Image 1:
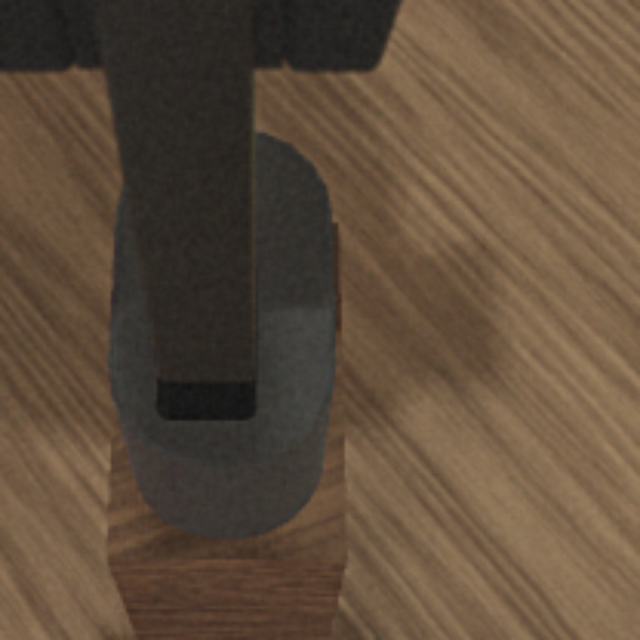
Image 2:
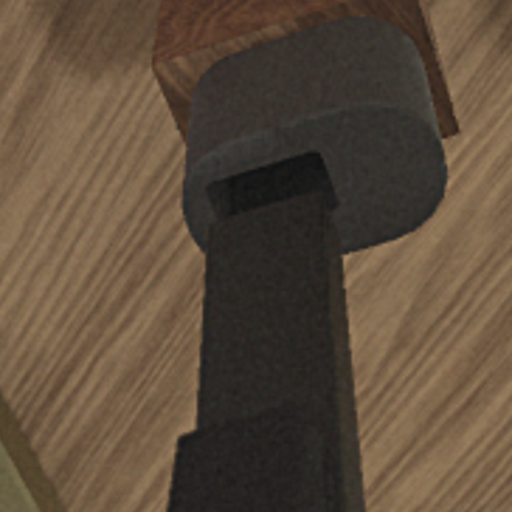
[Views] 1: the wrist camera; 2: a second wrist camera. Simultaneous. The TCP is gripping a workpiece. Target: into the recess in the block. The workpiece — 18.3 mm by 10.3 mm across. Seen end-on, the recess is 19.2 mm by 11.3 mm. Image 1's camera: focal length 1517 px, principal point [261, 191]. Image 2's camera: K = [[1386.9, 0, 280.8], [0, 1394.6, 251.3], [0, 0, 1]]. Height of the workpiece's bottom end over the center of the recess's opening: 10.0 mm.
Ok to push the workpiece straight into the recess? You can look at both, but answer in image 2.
Yes. It's lined up and straight, so guide it straight in.
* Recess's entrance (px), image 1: [207, 338]
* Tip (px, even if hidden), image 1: [207, 303]
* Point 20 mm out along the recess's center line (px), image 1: [201, 267]
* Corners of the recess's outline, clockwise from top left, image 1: [160, 261], [257, 261], [256, 420], [155, 420]
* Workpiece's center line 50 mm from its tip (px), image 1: [188, 59]
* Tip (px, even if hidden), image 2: [274, 231]
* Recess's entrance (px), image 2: [272, 196]
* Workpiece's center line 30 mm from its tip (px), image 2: [276, 350]
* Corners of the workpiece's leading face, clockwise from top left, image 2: [212, 224], [317, 191], [335, 239], [232, 270]
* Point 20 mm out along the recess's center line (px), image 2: [273, 266]
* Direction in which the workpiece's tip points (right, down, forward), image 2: [-0.01, -0.54, 0.84]
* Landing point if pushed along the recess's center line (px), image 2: [273, 198]
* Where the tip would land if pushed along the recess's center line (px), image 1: [210, 337]
